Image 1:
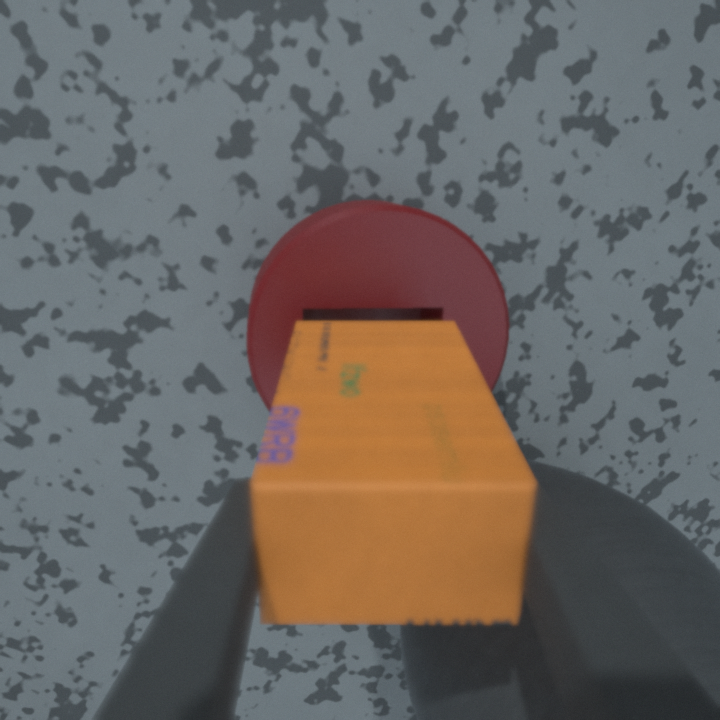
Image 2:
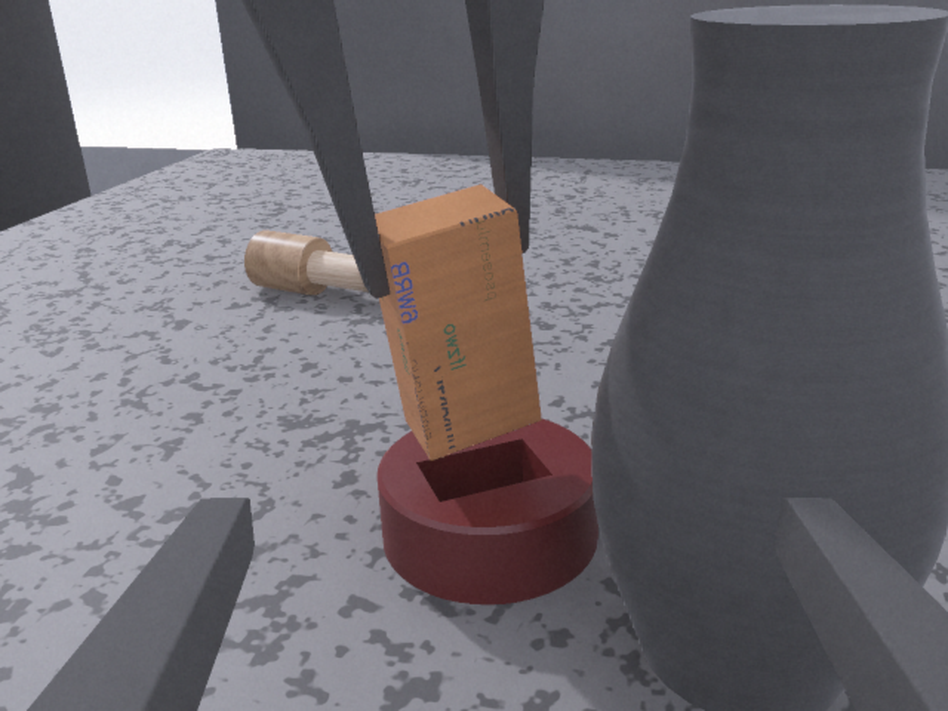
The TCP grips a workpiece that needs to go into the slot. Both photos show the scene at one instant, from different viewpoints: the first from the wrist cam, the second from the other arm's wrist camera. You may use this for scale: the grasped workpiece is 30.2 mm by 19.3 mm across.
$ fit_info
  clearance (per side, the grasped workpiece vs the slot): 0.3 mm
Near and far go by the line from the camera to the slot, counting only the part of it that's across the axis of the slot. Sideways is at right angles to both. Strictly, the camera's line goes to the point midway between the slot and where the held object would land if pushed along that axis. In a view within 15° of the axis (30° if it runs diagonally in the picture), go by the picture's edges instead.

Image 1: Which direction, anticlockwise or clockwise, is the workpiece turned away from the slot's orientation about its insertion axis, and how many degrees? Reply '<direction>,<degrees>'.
anticlockwise,2
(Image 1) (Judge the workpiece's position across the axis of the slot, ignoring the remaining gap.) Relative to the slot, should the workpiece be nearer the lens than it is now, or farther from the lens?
Farther
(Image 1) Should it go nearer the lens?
No
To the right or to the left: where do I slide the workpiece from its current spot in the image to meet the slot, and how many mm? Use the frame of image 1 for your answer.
To the right, 1 mm
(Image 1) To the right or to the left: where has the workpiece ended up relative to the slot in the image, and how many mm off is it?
To the left, 1 mm
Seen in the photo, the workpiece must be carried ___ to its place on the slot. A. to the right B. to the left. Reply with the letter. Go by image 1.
A
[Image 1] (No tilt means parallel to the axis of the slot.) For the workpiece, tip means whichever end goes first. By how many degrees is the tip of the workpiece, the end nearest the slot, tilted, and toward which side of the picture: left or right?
9° to the right
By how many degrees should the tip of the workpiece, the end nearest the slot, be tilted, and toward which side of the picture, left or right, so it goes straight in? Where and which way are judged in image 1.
9° to the left
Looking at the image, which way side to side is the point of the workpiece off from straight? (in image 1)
Right
